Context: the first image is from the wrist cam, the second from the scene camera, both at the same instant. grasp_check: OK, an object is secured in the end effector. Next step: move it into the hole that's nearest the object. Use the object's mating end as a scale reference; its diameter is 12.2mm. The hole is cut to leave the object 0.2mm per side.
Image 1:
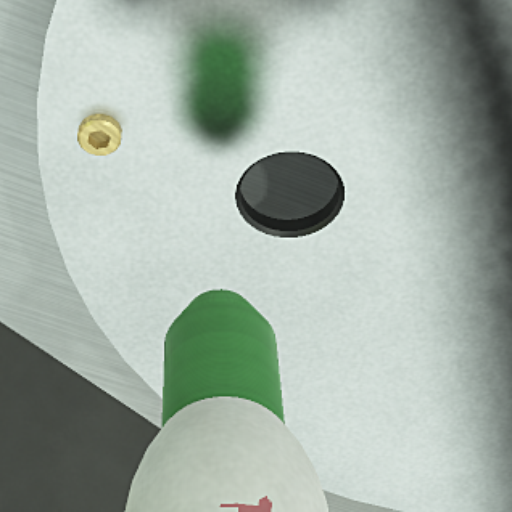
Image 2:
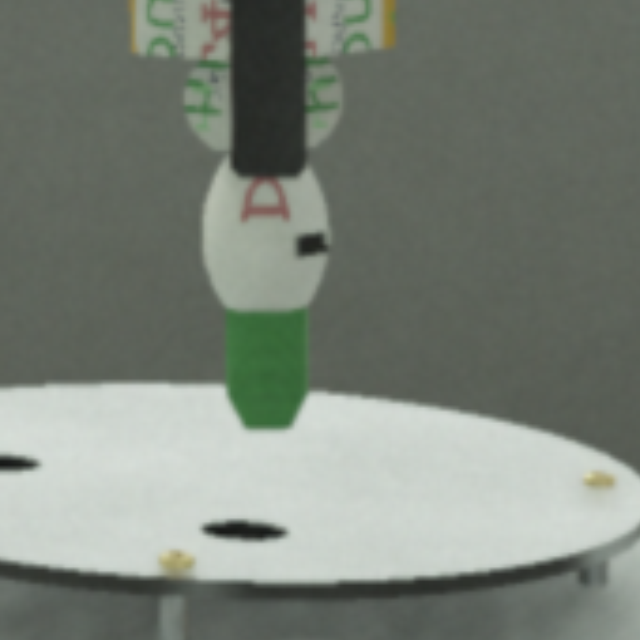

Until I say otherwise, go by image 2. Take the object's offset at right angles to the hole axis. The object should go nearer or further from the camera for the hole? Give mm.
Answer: Further, 8.9 mm.
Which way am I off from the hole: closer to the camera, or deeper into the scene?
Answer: Closer to the camera.
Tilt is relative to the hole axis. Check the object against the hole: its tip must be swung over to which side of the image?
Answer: Left
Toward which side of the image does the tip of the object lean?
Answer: Right
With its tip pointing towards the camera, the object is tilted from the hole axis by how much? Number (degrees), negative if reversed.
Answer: 1
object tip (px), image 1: (219, 314)
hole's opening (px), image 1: (290, 195)
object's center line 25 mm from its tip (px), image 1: (225, 501)
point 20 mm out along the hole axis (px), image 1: (300, 310)
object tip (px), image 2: (267, 427)
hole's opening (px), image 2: (244, 530)
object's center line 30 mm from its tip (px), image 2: (265, 224)
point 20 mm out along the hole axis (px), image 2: (250, 400)
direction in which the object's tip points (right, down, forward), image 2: [0.02, 0.97, 0.25]
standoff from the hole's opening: 18.0 mm
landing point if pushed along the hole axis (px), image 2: (262, 545)
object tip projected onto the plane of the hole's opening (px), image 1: (219, 212)
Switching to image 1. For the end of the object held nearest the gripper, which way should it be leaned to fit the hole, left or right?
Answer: left
